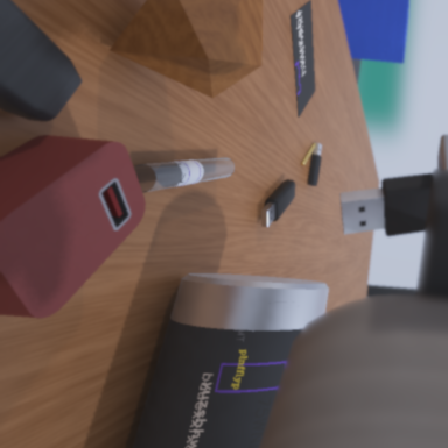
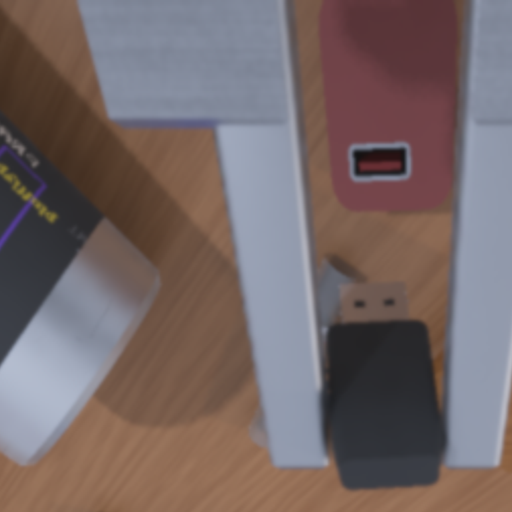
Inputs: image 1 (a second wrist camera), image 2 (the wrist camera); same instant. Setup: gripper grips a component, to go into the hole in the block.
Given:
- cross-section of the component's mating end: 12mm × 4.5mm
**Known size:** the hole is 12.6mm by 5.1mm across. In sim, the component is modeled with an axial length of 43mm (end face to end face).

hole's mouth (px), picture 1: (115, 204)
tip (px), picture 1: (341, 213)
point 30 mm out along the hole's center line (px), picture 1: (229, 214)
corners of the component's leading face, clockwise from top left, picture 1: (339, 192), (343, 224), (343, 235), (340, 202)
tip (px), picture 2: (372, 294)
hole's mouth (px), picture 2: (380, 162)
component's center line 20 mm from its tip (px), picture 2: (380, 372)
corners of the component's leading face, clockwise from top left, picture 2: (339, 283), (405, 280), (404, 304), (340, 307)
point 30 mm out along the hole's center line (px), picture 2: (377, 207)
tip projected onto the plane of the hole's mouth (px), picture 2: (377, 187)
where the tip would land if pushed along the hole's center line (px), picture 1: (128, 195)
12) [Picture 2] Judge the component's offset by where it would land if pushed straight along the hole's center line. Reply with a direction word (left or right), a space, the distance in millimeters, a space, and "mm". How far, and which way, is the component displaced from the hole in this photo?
left 0.6 mm
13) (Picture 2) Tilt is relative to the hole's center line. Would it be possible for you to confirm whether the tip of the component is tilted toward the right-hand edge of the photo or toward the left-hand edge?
It is tilted toward the left-hand edge.
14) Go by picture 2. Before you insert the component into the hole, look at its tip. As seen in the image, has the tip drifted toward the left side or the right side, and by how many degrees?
The left side, 5 degrees
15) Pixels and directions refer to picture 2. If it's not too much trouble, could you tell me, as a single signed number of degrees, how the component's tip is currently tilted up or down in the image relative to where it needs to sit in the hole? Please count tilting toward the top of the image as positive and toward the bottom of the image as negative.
+13°
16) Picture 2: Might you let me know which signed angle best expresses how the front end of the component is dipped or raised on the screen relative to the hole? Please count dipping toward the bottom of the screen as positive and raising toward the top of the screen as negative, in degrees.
-13°
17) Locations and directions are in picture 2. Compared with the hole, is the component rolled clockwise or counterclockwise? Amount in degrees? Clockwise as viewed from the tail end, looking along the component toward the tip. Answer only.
clockwise, 2°
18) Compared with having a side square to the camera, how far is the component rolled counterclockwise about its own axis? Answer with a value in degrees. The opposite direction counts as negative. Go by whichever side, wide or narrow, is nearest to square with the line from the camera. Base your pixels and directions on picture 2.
-4
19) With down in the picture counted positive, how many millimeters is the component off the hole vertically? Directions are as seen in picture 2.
4.7 mm
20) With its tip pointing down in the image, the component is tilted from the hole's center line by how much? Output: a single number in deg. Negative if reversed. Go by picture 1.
13
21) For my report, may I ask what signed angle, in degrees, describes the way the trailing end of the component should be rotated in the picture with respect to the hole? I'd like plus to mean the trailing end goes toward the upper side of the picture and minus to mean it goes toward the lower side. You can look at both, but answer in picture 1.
-13°
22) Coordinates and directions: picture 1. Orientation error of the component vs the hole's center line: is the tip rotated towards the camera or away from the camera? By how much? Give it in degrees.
towards, 7°
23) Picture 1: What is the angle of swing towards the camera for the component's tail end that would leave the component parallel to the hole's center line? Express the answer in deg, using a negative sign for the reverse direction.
7
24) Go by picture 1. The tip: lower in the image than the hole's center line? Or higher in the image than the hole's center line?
higher
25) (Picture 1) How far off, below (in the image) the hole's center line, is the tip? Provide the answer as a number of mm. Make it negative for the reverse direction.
-2.8
